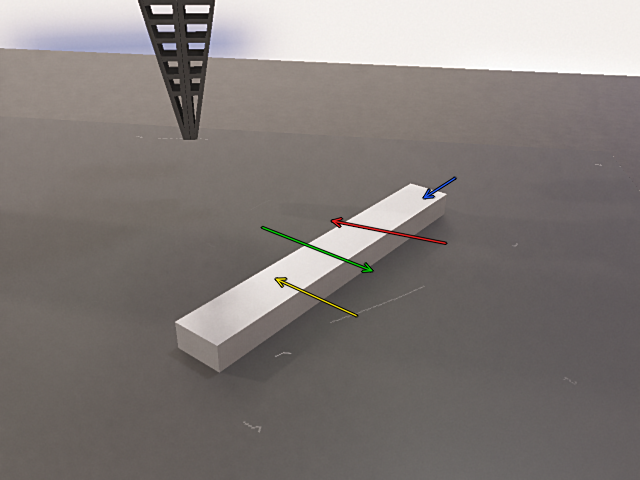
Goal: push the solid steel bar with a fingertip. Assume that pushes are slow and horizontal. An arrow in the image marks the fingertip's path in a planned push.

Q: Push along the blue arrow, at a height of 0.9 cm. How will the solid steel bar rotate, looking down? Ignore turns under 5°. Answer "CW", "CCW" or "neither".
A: neither

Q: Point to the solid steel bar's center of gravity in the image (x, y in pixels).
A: (336, 257)
